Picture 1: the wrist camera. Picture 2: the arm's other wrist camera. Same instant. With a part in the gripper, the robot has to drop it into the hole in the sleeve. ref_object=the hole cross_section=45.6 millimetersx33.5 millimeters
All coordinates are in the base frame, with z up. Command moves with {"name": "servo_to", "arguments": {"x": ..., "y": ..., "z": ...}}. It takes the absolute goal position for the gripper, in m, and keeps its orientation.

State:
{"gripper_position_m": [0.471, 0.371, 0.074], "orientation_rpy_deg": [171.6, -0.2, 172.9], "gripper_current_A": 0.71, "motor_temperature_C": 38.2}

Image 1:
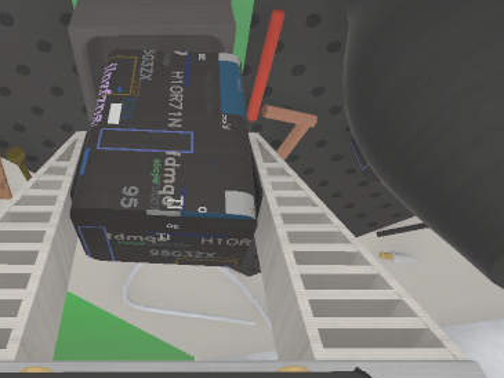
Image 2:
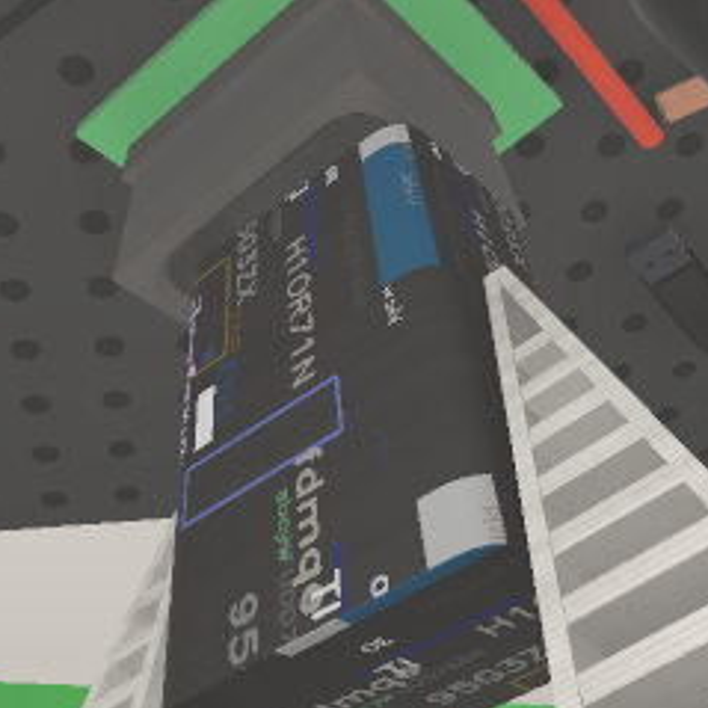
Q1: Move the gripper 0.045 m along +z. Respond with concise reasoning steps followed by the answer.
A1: Now at [0.471, 0.371, 0.074]
Move by [0.000, 0.000, 0.045]
x: 0.471 + 0.000 = 0.471
y: 0.371 + 0.000 = 0.371
z: 0.074 + 0.045 = 0.119
Answer: {"name": "servo_to", "arguments": {"x": 0.471, "y": 0.371, "z": 0.119}}

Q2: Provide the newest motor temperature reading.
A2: 38.2 C

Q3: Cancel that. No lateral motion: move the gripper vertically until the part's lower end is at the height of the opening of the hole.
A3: {"name": "servo_to", "arguments": {"x": 0.471, "y": 0.371, "z": 0.070}}
